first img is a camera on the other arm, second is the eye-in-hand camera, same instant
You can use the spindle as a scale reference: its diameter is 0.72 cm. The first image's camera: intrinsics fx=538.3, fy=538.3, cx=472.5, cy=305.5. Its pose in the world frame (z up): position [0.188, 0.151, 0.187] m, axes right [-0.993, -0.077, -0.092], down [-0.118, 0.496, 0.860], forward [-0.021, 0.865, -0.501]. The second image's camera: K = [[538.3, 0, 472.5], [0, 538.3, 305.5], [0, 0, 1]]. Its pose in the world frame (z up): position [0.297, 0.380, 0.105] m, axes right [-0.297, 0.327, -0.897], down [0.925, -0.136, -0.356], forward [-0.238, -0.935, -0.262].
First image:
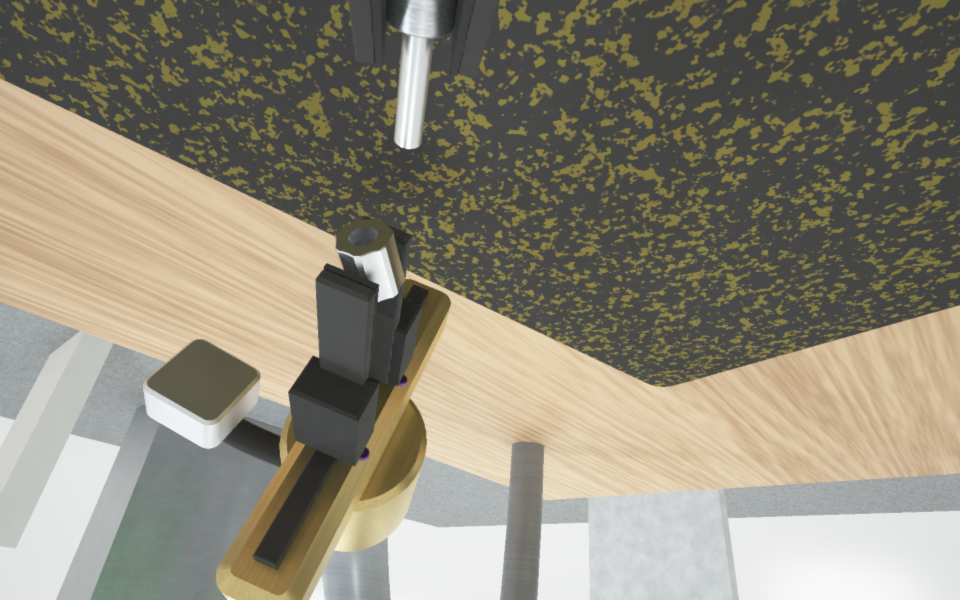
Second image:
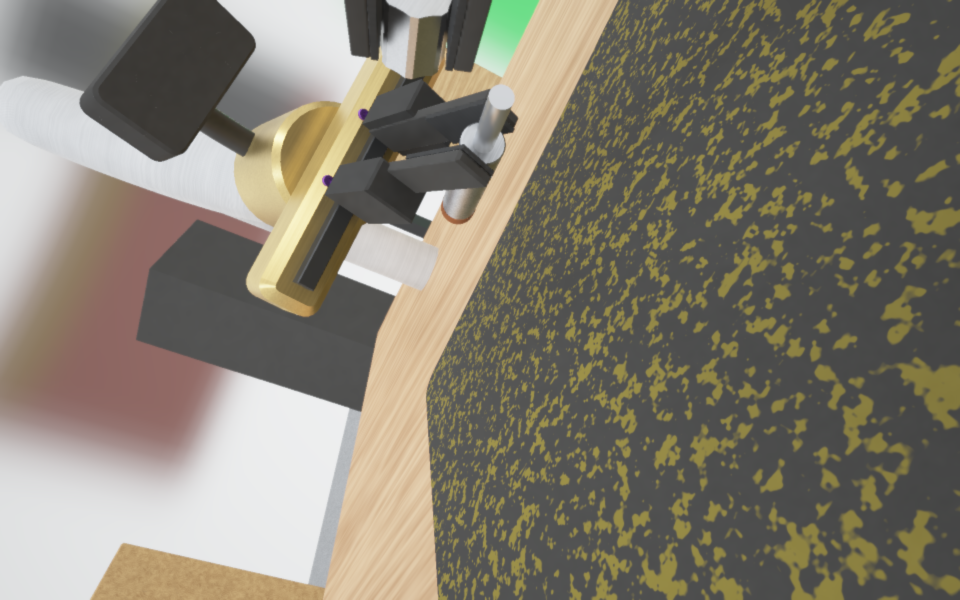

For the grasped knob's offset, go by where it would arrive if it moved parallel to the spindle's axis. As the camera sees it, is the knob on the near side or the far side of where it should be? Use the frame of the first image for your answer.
the near side
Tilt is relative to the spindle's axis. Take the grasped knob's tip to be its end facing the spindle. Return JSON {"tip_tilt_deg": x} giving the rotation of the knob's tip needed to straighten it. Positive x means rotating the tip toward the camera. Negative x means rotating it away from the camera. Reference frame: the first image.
{"tip_tilt_deg": 4}
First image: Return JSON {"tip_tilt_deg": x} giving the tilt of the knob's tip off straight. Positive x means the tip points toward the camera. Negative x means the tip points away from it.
{"tip_tilt_deg": -4}
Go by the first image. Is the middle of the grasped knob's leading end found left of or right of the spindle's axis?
Left
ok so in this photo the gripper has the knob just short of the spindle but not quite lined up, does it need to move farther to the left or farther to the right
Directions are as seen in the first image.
farther to the right
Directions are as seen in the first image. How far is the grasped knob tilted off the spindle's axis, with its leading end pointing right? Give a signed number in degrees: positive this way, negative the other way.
-15
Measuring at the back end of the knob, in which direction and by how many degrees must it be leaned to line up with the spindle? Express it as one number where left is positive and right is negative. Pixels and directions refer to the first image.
+15°
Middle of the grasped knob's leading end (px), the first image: (363, 236)
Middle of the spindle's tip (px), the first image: (407, 140)
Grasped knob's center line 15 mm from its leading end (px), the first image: (376, 278)
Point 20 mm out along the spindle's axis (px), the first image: (401, 198)
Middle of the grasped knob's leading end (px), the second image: (411, 55)
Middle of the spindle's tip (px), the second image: (501, 97)
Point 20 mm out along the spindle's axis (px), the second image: (518, 55)
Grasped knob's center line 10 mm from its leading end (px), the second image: (415, 19)
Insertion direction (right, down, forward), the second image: [-0.14, 0.11, 0.98]
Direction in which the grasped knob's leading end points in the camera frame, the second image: [-0.19, 0.37, 0.91]
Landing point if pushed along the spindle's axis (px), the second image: (410, 85)
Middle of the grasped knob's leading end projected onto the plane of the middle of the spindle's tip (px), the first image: (364, 192)
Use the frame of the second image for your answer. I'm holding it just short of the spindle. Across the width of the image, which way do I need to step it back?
To the right.
